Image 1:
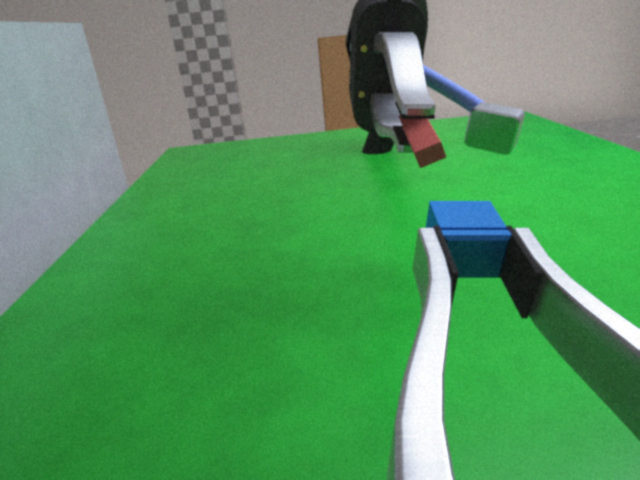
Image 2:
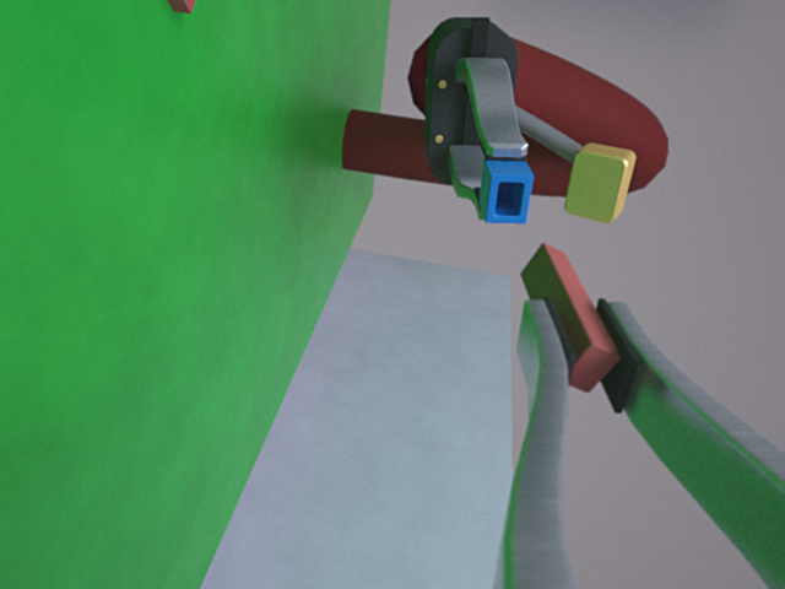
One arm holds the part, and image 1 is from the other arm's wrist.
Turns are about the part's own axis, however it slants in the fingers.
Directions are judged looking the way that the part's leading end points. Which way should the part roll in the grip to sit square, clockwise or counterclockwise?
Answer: Counterclockwise
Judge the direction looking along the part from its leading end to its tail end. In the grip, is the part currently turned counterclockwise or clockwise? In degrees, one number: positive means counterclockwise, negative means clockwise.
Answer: 25
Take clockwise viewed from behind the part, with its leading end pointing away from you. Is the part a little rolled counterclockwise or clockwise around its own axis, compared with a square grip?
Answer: Clockwise
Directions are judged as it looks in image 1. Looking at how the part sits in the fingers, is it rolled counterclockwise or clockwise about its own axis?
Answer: Counterclockwise
